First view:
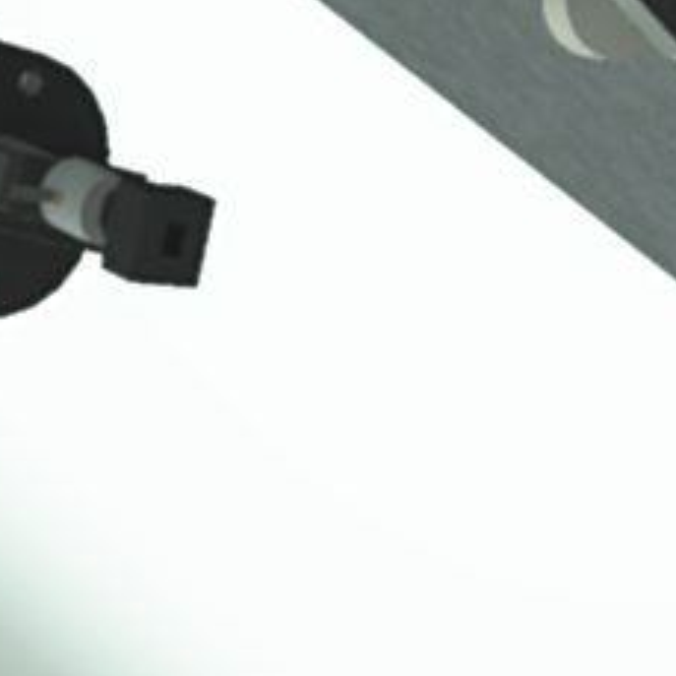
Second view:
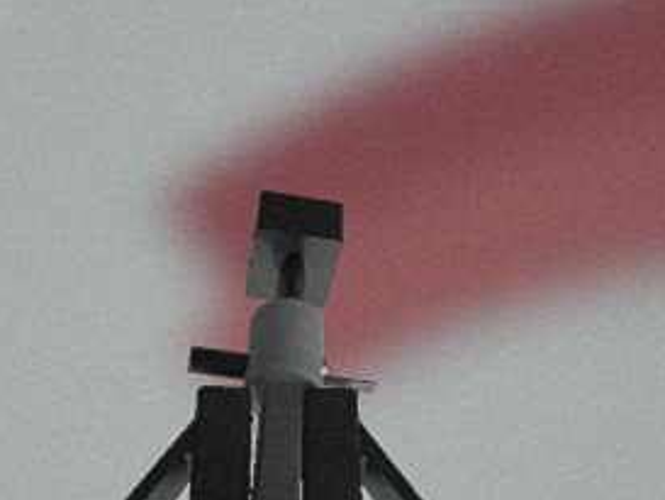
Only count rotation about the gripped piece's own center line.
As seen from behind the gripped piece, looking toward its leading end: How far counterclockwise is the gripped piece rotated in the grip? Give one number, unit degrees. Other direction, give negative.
-8
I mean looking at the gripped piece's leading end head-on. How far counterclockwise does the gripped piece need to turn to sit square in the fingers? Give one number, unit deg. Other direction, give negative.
-8
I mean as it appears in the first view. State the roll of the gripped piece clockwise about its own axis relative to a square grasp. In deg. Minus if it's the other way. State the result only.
-8
